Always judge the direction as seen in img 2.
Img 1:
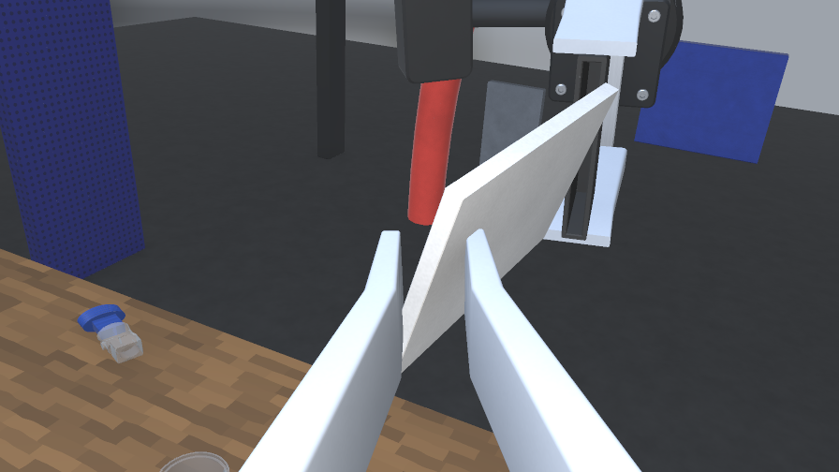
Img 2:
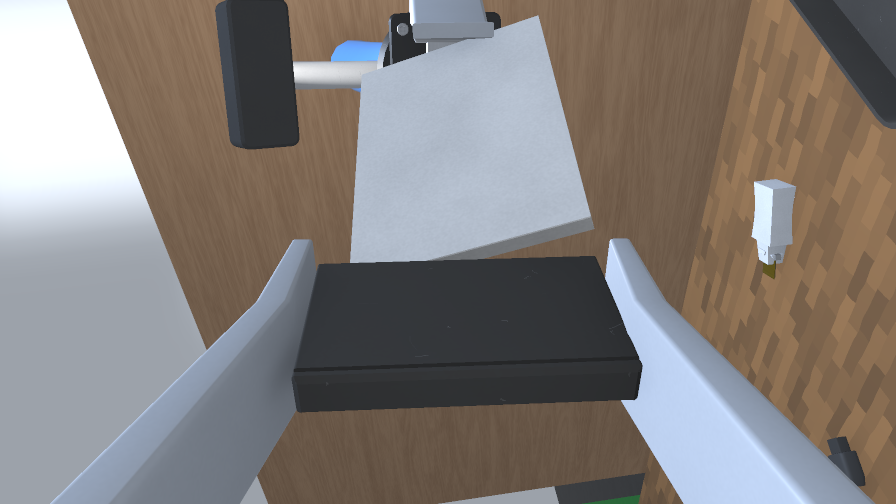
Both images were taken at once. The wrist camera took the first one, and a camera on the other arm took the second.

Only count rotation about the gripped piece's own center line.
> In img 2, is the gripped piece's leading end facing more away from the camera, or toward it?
toward

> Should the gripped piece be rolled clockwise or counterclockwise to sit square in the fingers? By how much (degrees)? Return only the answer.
clockwise, 20°

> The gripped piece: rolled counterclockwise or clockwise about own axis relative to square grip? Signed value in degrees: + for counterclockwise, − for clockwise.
20
